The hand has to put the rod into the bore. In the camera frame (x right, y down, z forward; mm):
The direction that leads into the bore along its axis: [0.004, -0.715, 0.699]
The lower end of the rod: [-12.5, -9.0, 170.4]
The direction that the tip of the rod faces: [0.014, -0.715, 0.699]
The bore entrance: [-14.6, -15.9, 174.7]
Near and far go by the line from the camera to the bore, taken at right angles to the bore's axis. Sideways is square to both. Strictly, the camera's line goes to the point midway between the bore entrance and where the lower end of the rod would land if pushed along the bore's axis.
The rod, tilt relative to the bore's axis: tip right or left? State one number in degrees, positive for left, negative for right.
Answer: -1

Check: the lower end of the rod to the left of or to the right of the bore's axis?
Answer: Right

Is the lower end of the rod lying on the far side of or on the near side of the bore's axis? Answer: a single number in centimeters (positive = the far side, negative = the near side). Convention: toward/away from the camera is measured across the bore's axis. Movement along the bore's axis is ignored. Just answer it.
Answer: +0.1

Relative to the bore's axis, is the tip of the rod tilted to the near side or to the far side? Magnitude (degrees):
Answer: 0°
